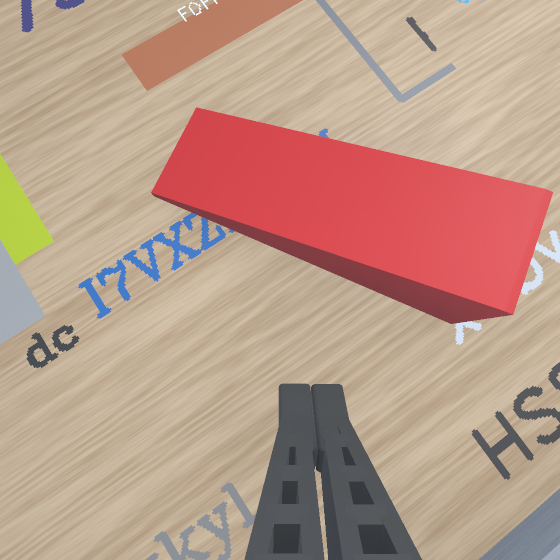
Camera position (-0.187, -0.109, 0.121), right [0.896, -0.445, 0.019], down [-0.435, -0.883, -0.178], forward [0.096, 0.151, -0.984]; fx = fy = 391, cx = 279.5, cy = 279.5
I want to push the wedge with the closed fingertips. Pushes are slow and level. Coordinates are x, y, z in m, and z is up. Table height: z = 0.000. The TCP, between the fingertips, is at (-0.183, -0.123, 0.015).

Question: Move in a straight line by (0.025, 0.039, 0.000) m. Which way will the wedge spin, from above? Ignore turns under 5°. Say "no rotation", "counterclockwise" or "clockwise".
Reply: clockwise

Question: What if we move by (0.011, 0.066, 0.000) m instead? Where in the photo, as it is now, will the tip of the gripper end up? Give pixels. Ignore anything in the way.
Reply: (238, 167)

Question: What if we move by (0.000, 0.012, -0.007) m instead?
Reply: (289, 354)

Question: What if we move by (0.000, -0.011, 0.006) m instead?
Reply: (332, 438)

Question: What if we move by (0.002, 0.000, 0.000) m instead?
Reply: (317, 390)
